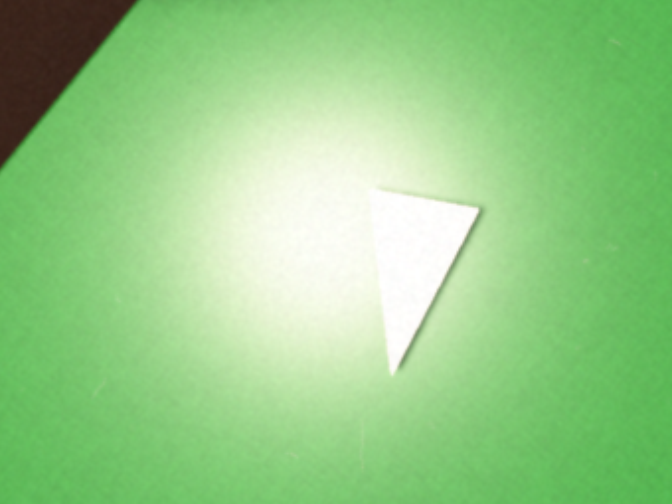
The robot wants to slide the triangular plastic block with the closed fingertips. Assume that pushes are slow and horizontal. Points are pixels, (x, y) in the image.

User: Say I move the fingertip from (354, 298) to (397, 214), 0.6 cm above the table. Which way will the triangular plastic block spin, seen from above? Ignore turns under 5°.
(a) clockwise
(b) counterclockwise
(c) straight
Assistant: a
